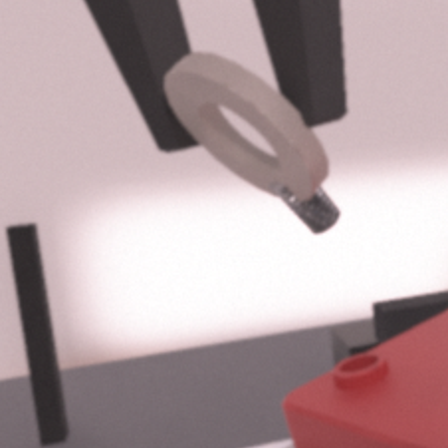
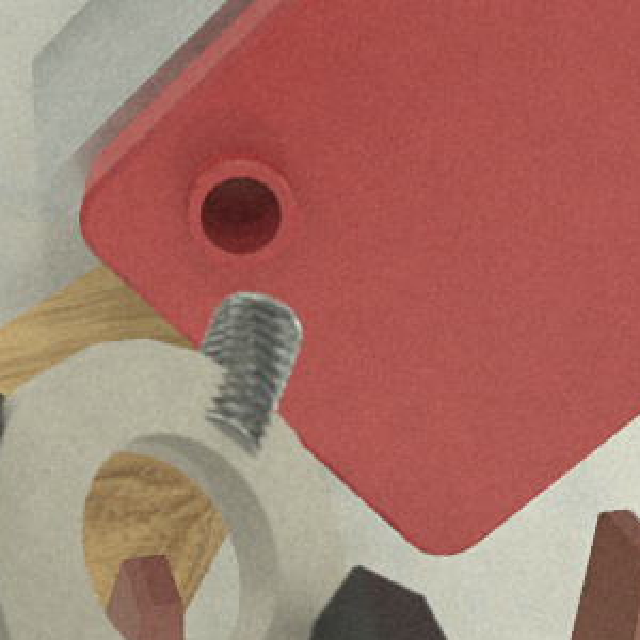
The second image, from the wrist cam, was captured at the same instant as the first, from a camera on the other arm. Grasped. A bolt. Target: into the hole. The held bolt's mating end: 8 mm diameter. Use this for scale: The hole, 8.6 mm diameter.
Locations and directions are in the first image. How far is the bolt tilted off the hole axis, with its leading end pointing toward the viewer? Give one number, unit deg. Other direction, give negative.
-20.1
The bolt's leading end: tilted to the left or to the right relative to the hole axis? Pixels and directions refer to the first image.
Right
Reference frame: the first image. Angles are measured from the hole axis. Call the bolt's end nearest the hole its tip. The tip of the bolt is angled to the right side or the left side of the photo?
It is angled to the right side.
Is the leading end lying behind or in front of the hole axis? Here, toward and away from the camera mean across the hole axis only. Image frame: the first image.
Behind
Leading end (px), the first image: (326, 222)
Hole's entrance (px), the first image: (358, 363)
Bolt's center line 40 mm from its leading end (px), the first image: (191, 67)
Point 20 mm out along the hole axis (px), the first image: (335, 275)
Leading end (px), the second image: (260, 322)
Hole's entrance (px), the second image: (241, 216)
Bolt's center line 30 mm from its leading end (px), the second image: (144, 615)
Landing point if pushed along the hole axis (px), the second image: (249, 206)
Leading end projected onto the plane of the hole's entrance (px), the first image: (363, 361)
